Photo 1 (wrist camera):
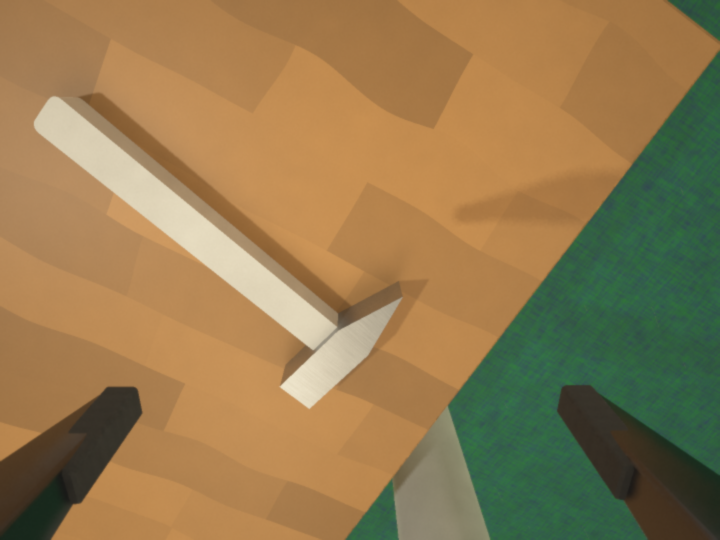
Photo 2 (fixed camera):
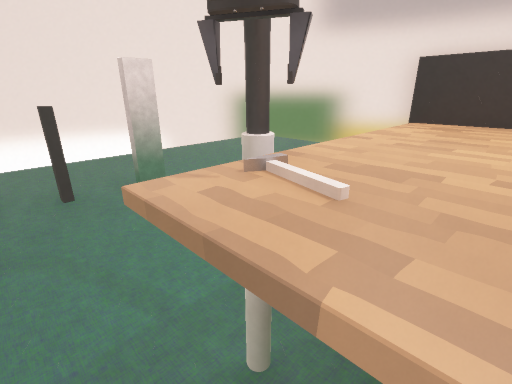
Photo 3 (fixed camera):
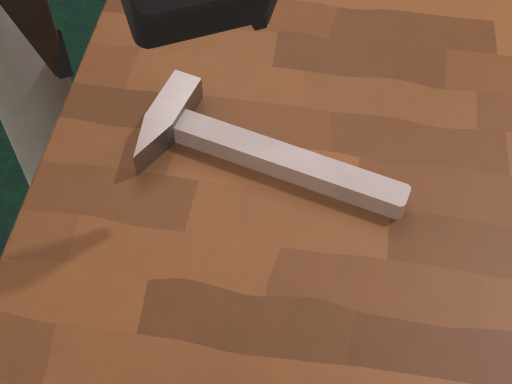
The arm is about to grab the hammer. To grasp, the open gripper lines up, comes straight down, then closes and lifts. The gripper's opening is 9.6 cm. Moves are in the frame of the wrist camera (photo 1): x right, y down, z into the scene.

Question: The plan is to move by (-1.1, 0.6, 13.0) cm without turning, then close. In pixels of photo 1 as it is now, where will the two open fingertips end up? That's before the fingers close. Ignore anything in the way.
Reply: (244, 337) and (425, 337)

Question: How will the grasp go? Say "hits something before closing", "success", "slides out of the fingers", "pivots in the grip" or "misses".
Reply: success
